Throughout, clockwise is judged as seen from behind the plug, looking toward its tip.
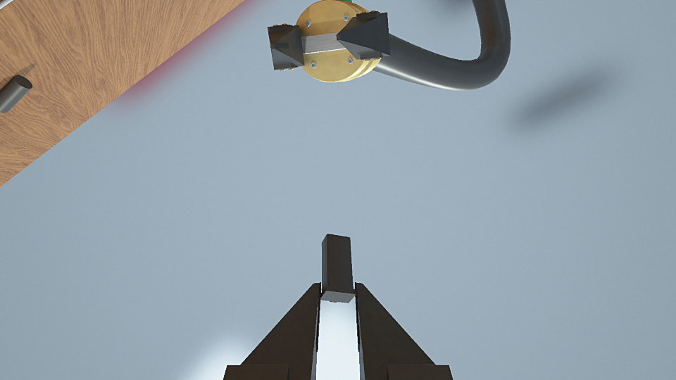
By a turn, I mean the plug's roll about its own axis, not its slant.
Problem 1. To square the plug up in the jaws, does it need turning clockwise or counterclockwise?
counterclockwise
